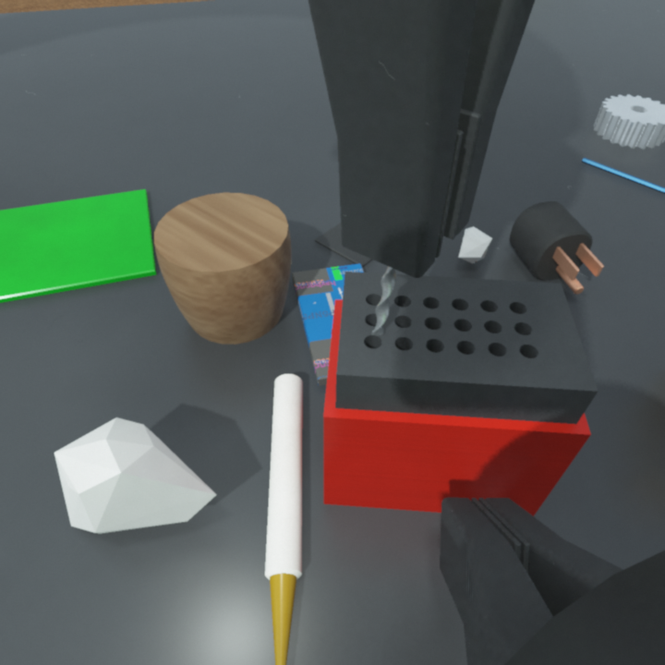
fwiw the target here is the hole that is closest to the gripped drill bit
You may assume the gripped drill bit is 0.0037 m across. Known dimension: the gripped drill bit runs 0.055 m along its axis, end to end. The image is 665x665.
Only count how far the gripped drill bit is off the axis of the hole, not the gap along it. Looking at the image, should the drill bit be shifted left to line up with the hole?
Yes
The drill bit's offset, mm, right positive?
1.0 mm
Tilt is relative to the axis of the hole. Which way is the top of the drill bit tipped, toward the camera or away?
away
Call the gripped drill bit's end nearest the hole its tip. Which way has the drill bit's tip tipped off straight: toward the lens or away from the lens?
Toward the lens, by 7°.
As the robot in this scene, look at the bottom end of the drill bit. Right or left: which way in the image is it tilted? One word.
left
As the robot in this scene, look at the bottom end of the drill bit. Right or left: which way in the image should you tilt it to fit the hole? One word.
right
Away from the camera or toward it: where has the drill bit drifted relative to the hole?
Away from it
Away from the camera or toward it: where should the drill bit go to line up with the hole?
Toward it
